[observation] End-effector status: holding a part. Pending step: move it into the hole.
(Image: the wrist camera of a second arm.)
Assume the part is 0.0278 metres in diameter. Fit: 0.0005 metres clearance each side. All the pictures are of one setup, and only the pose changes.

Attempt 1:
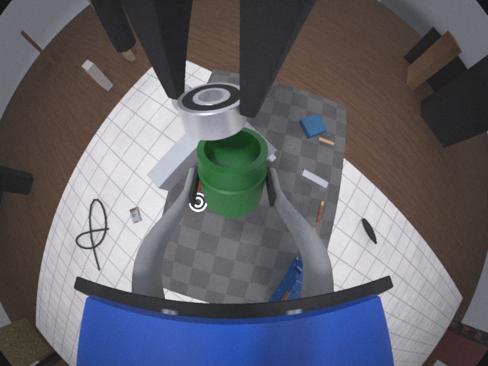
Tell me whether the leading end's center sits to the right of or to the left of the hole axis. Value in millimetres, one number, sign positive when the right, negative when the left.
-7.8
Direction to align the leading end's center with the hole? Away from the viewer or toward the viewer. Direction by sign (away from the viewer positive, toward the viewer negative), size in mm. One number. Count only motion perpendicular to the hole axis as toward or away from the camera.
+1.1
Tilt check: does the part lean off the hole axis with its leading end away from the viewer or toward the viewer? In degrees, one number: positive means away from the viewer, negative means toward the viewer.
+1
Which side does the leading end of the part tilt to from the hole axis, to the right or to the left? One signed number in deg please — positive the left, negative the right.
-3

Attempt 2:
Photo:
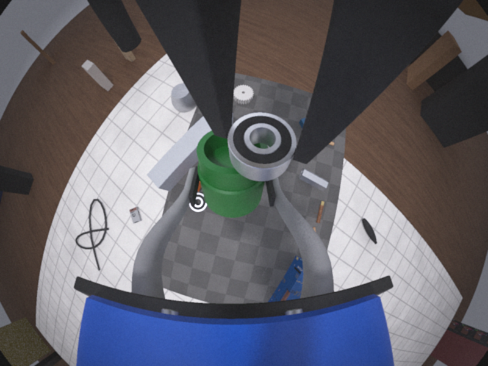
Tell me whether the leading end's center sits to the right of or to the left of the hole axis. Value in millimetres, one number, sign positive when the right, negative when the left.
+13.5
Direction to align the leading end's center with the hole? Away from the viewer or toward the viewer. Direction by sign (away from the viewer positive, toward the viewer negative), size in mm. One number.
+8.1
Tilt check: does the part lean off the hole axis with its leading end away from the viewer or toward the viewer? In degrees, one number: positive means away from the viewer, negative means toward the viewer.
+16
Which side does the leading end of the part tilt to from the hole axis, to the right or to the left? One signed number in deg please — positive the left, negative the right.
-1

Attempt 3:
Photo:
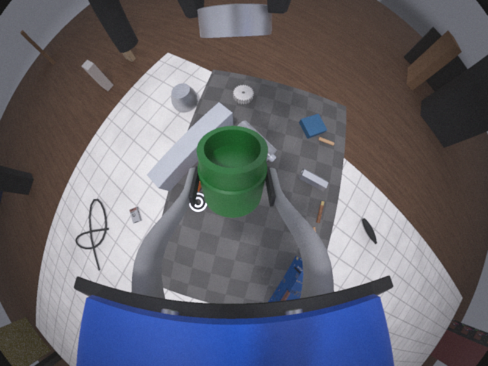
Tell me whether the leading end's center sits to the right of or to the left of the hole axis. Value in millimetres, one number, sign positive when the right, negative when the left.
+0.8
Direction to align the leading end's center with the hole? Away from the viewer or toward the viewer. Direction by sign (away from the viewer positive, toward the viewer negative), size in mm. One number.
-11.0
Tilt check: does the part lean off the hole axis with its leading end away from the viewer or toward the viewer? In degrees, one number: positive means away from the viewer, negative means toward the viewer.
-2
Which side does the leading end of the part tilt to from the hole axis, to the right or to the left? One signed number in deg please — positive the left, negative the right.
-4

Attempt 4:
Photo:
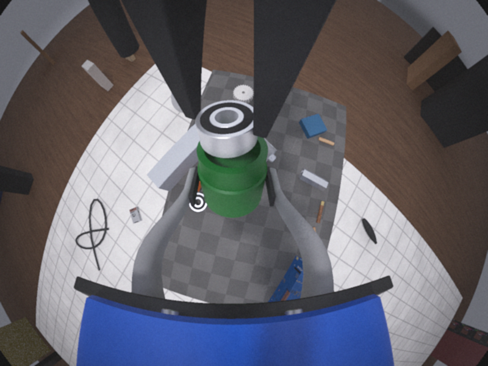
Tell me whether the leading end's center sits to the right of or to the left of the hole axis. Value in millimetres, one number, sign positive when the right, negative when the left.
-1.8
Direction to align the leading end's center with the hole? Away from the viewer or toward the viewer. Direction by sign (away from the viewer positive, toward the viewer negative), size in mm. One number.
-0.8
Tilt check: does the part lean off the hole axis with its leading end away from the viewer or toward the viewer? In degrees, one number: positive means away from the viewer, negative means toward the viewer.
+4
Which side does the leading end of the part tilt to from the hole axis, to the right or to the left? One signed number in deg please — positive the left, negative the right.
-4

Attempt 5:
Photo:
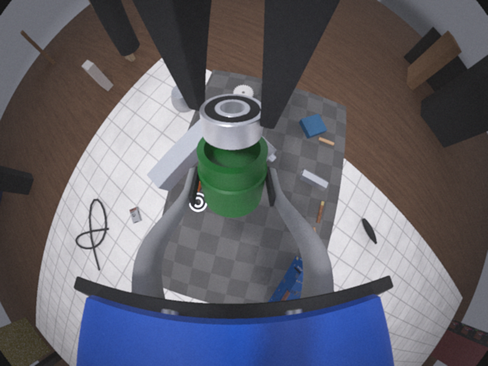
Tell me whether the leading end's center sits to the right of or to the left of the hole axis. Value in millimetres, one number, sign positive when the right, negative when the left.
0.0
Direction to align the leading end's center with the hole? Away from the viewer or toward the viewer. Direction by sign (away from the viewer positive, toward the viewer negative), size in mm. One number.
0.0
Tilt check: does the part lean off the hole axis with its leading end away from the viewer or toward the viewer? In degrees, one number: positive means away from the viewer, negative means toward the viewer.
0
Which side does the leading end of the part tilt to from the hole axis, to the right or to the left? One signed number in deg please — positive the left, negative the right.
0

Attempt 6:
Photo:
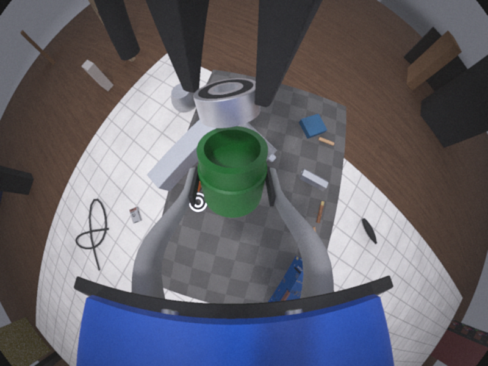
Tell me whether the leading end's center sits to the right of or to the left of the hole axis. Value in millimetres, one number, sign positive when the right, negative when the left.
-1.1
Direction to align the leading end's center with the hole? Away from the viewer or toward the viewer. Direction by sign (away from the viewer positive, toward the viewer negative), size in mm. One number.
-3.9
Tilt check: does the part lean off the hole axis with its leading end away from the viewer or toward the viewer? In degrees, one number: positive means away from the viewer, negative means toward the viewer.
-5
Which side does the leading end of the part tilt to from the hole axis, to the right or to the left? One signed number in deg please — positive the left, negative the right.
-9
